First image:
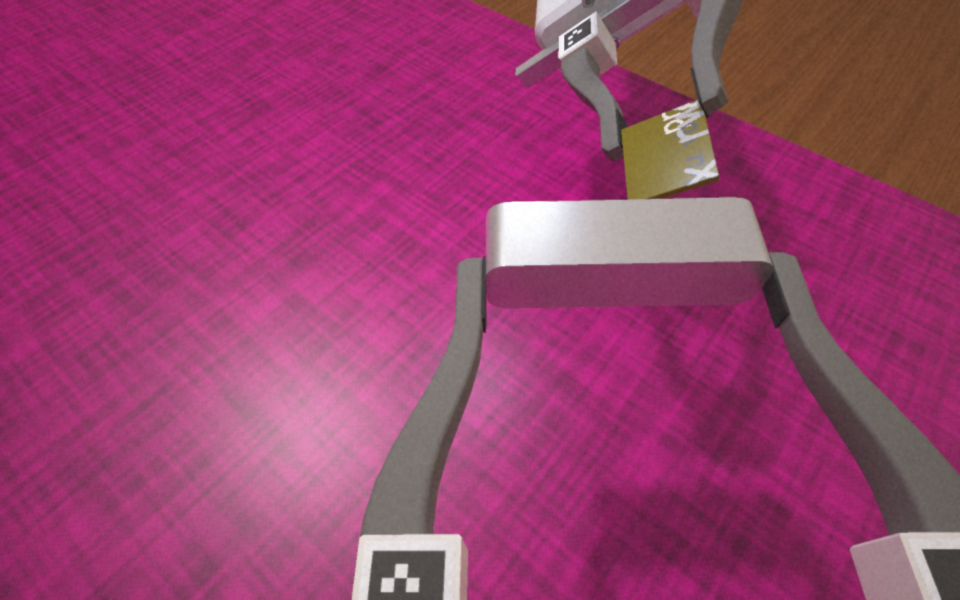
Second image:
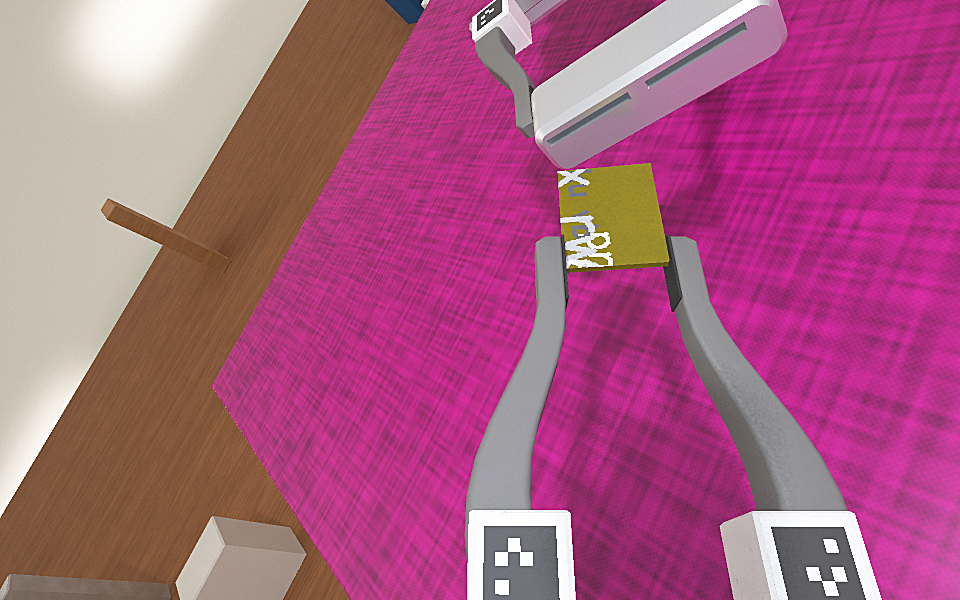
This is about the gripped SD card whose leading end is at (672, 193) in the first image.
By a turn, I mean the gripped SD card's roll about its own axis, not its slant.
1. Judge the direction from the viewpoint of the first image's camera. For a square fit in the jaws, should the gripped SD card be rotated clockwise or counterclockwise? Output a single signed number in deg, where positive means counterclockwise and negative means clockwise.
8
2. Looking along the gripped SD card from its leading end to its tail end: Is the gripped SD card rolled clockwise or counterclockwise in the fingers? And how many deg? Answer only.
8° clockwise
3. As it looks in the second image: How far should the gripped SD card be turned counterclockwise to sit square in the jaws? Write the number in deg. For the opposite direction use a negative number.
-8
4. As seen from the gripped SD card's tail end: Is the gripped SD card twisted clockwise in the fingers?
No
